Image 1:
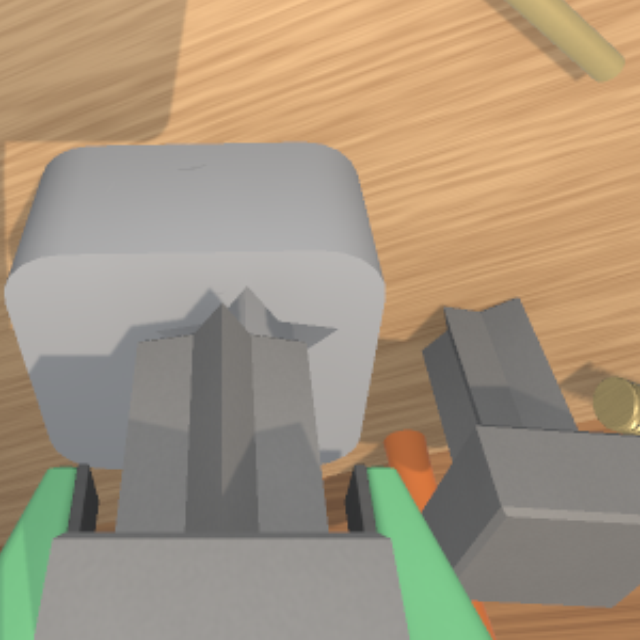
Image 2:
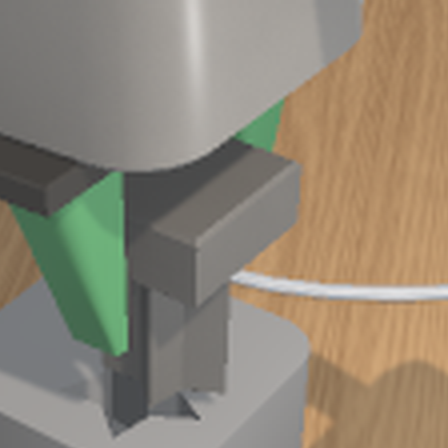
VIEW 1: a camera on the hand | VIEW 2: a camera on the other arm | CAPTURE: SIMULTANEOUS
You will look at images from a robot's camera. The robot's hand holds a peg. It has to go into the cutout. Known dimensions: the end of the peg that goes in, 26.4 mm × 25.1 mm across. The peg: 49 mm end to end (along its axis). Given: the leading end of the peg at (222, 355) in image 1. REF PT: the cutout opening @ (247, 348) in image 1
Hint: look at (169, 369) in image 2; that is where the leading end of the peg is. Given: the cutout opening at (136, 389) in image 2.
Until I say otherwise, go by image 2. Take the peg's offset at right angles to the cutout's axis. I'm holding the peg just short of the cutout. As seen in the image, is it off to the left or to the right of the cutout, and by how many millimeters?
To the right, 6.9 mm
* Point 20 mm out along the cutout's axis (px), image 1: (251, 463)
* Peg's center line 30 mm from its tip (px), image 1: (221, 562)
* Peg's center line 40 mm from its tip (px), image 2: (173, 208)
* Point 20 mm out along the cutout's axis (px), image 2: (136, 313)
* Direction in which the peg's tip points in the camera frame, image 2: [0.01, 0.84, 0.54]
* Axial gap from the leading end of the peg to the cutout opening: 5.3 mm
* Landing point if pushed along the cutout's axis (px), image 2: (169, 388)
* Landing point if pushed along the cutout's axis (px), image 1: (222, 328)
